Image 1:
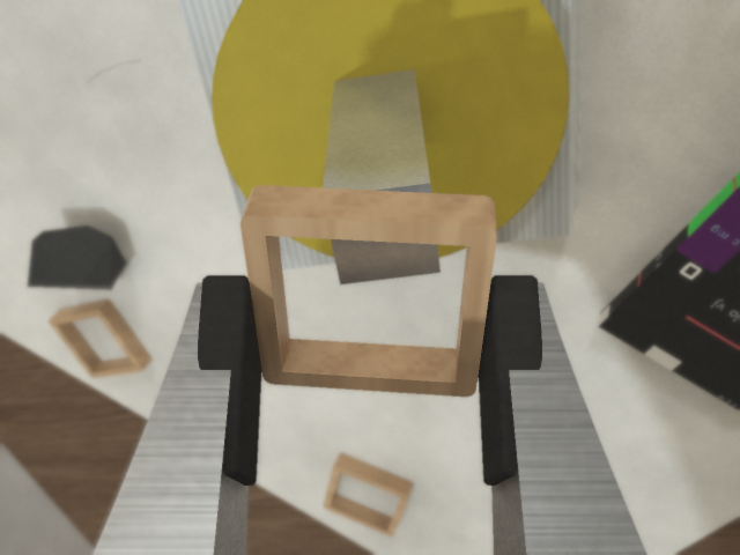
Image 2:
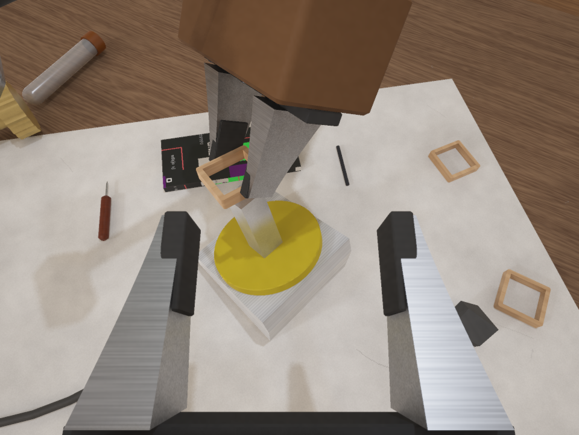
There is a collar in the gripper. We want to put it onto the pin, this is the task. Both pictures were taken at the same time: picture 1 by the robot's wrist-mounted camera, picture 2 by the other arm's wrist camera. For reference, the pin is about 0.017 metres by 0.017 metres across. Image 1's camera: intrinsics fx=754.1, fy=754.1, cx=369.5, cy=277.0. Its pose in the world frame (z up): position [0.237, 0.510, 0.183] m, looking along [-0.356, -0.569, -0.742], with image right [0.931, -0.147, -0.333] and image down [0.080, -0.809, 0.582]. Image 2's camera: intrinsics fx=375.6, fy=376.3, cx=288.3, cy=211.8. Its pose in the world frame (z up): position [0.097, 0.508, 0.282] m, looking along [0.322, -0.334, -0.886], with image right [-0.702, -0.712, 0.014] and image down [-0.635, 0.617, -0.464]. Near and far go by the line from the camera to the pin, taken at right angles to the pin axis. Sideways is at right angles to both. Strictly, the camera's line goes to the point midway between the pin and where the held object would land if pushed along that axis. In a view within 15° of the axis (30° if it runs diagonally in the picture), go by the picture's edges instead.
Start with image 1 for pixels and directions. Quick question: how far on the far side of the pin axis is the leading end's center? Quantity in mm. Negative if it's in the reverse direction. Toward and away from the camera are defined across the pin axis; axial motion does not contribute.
-0.9
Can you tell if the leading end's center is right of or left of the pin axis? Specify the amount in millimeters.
Left, 1.8 mm
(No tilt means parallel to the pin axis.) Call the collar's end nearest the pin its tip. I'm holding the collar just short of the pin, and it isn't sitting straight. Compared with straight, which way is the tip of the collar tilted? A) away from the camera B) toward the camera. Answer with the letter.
B
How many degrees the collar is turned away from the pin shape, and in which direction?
8° clockwise
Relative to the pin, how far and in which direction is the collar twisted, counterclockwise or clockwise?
It's twisted 8° clockwise.
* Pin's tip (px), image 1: (383, 236)
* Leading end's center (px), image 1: (372, 281)
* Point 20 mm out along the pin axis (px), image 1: (385, 312)
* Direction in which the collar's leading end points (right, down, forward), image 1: [0.09, -0.66, 0.75]
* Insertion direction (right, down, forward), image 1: [0.00, -0.57, 0.82]
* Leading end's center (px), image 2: (236, 180)
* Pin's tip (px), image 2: (243, 194)
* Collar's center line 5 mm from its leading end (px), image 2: (234, 173)
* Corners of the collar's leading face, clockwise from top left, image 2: (198, 177), (246, 153), (275, 182), (224, 210)
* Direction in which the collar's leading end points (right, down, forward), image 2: [0.08, 0.66, 0.75]
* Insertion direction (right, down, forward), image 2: [0.22, 0.65, 0.72]
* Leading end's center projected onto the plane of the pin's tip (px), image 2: (243, 196)
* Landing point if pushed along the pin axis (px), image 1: (371, 231)
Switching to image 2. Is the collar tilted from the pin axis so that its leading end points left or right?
Left
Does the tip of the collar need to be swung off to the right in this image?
Yes.
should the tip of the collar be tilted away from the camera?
no
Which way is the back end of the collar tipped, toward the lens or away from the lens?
Toward the lens
